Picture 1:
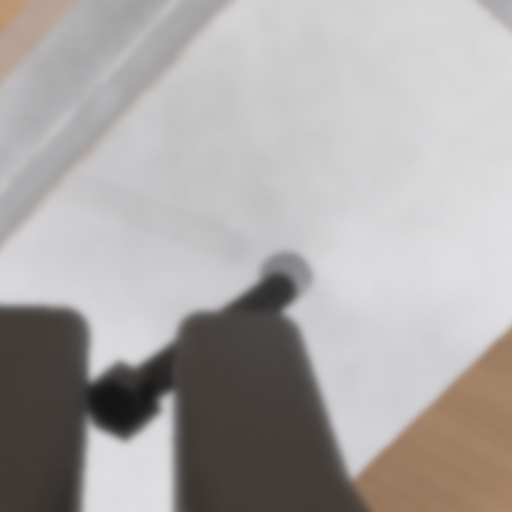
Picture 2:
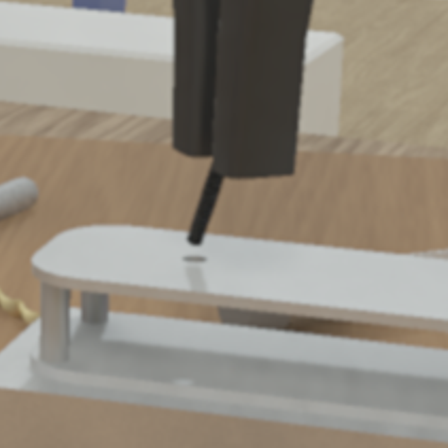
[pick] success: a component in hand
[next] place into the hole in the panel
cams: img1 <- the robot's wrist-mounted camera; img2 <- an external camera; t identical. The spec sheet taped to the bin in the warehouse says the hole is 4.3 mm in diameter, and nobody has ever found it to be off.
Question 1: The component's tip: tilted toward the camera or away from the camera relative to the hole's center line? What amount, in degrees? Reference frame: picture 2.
Away, 27°
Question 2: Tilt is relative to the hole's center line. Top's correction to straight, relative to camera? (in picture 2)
27° away from the camera.
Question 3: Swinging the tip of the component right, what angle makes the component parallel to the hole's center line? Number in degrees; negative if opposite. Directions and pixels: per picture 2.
12
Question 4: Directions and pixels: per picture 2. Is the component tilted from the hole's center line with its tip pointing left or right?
Left
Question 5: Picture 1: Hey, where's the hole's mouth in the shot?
[285, 276]
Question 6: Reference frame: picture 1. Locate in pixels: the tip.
[281, 288]
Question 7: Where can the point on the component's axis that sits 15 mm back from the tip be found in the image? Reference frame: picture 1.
[187, 355]
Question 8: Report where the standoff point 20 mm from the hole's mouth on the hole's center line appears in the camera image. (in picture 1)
[299, 387]
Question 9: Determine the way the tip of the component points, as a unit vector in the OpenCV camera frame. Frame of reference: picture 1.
[0.51, -0.28, 0.81]
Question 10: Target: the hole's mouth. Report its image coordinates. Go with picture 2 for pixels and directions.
[194, 259]
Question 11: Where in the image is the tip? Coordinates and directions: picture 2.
[194, 240]
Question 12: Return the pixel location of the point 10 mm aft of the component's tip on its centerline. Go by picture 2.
[208, 198]
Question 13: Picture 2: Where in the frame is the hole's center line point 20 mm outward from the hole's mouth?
[199, 143]
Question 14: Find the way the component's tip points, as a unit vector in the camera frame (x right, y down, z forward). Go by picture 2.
[-0.24, 0.69, 0.68]
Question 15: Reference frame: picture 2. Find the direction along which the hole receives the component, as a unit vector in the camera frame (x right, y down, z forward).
[-0.04, 0.95, 0.29]
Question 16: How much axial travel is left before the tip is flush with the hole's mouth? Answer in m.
0.0034 m
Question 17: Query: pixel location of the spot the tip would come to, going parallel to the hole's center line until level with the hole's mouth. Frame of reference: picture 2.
[193, 260]
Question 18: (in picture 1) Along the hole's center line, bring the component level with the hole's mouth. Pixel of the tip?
[279, 271]
